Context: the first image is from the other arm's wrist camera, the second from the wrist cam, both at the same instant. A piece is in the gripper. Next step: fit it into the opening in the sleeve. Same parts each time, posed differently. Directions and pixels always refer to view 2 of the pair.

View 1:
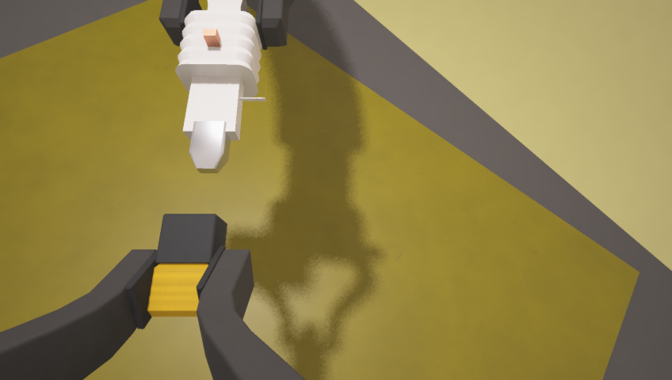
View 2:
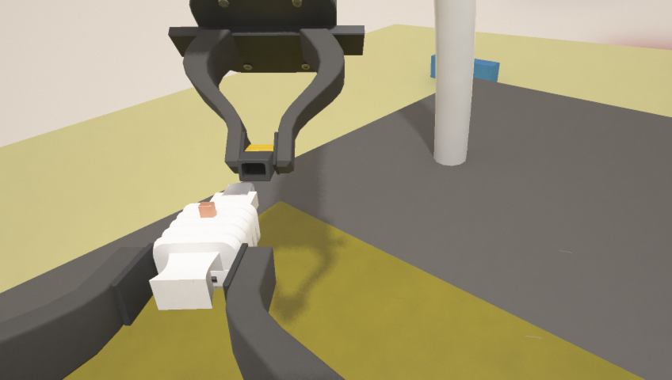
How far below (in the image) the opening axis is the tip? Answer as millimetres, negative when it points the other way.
1
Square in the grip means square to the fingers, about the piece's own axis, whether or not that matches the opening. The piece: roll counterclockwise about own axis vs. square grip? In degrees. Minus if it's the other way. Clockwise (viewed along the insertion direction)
1
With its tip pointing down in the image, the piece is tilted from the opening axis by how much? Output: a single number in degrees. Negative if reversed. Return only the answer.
-1
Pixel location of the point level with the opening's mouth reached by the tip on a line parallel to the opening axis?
[252, 173]

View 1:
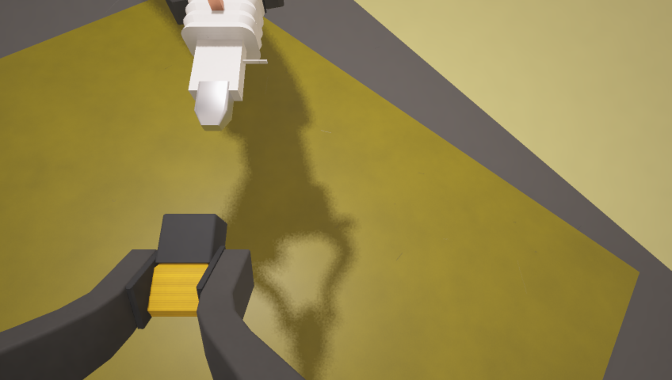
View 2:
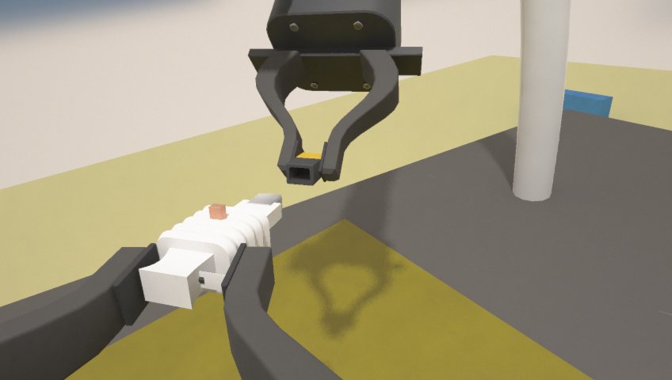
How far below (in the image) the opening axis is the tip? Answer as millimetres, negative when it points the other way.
1
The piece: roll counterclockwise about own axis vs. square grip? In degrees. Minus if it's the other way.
-1
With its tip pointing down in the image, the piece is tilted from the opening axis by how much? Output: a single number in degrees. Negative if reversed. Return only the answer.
0
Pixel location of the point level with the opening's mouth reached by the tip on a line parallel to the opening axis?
[299, 177]

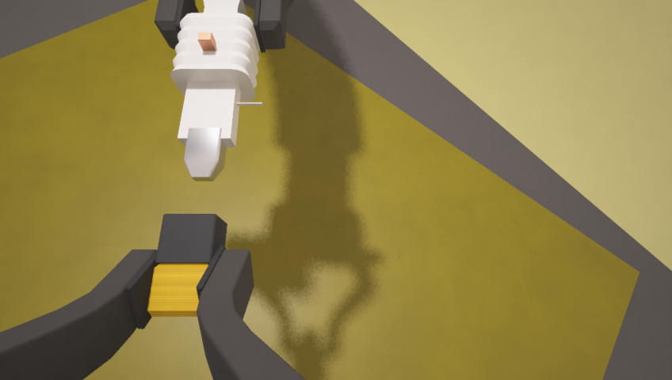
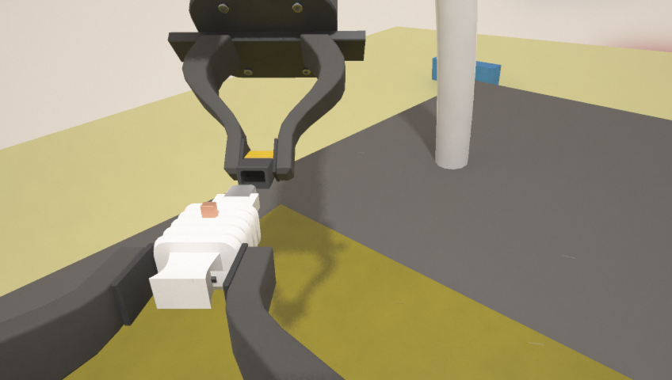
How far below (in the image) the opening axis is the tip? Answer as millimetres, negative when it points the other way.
0
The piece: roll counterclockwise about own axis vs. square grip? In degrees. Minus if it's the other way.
0
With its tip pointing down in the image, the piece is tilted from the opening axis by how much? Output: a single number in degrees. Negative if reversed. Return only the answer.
0
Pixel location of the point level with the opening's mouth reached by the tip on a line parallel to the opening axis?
[253, 178]

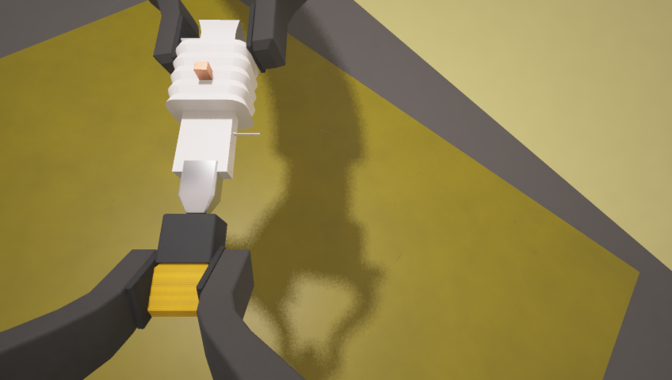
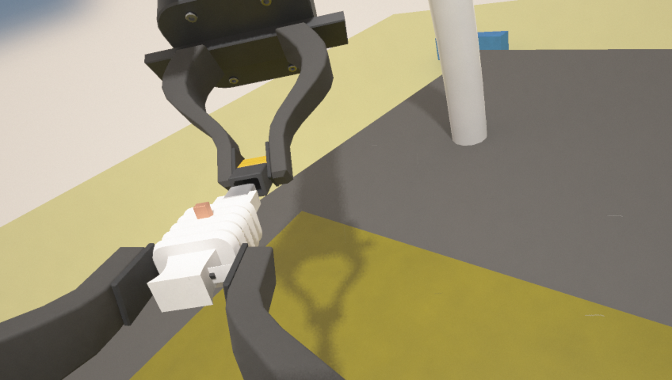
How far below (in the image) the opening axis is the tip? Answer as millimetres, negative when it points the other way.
0
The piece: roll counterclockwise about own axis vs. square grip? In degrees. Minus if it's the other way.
11
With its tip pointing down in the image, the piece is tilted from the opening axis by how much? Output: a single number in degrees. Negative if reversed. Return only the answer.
0
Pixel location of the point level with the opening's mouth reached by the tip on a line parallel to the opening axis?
[247, 187]
